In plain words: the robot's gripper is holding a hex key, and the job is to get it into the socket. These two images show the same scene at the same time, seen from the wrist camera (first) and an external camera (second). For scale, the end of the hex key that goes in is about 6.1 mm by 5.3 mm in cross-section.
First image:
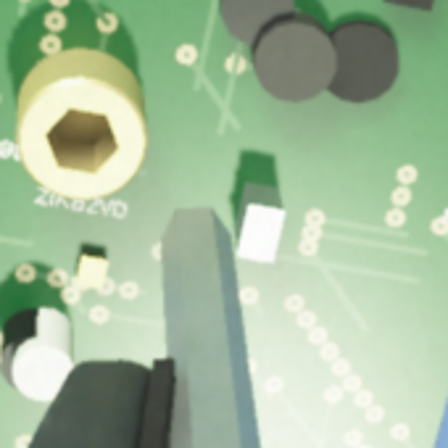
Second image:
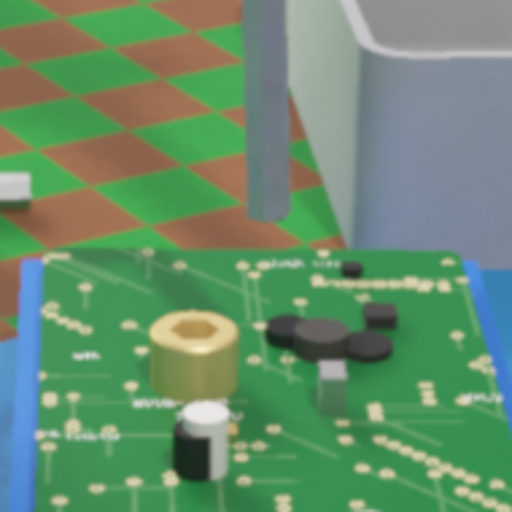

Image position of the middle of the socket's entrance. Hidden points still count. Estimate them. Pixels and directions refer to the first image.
(82, 141)

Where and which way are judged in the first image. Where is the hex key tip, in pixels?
(195, 235)

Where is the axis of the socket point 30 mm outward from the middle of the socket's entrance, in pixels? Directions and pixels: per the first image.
(84, 279)

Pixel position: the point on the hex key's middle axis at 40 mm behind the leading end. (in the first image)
(212, 414)

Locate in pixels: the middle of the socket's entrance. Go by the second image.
(194, 329)

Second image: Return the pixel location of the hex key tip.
(269, 217)

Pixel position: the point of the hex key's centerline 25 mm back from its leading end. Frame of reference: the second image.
(265, 34)

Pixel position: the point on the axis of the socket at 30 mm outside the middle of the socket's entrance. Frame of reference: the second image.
(196, 124)

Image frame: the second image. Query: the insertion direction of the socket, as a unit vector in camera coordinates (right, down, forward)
[-0.07, 0.86, 0.50]

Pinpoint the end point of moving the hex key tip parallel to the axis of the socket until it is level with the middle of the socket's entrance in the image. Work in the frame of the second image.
(266, 330)

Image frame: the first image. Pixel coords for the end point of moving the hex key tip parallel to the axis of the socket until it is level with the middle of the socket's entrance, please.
(186, 161)

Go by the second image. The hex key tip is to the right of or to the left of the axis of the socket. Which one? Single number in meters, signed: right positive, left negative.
0.0098

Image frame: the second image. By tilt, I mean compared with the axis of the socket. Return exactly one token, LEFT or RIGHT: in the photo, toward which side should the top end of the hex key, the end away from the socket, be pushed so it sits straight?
RIGHT

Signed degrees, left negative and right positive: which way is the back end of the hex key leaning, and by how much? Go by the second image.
-2°

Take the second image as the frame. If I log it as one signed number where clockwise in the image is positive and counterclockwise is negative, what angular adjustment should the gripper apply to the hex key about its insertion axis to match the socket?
15°

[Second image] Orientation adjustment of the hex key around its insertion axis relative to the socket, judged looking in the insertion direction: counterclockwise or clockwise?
clockwise

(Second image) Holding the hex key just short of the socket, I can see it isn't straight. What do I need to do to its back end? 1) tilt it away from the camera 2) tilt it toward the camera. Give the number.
2

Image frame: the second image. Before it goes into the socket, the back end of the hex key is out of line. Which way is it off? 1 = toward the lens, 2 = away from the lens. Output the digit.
2

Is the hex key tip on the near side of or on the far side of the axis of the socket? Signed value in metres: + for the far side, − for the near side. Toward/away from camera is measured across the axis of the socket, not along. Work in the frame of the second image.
0.0004
